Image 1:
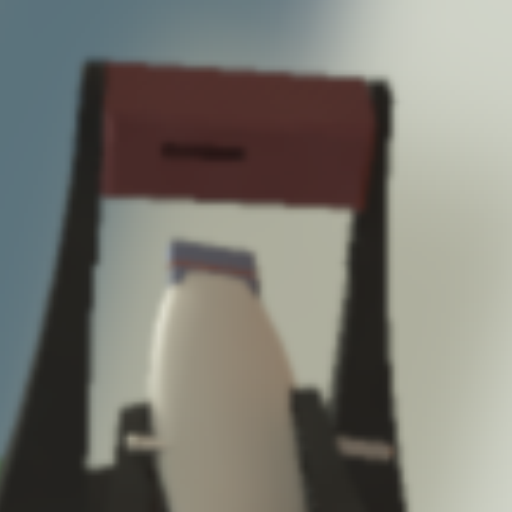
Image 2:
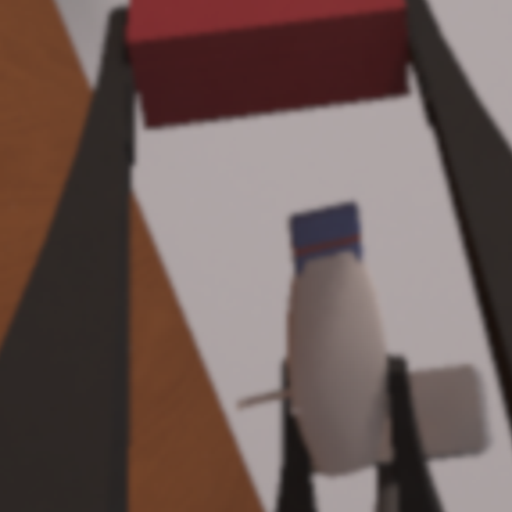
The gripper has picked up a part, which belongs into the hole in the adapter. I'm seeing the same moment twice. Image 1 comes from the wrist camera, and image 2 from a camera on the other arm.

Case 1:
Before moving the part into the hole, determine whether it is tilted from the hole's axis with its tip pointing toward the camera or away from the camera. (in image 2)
toward

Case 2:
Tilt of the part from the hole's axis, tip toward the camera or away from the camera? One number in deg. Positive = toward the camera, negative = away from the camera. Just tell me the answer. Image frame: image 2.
+5

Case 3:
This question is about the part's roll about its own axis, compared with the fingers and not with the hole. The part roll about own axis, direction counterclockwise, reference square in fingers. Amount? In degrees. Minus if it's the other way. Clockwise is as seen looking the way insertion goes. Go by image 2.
-16

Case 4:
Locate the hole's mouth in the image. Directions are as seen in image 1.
(202, 152)

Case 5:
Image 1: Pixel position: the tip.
(211, 251)

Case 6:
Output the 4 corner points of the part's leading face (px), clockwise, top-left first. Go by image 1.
(170, 237), (253, 251), (250, 265), (168, 252)

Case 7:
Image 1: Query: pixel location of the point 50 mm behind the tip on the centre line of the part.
(235, 472)

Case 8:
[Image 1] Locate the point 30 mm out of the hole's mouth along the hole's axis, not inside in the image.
(211, 269)

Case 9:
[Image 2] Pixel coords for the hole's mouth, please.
(310, 79)

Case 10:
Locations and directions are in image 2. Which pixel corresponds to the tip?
(323, 211)

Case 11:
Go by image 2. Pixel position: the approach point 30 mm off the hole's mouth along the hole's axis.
(326, 231)

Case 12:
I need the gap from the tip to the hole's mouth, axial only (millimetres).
25.9 mm

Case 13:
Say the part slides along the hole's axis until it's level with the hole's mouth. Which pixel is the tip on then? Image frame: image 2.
(309, 79)

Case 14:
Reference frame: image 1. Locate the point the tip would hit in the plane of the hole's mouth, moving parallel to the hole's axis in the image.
(203, 152)

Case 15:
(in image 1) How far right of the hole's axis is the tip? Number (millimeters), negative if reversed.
+0.1
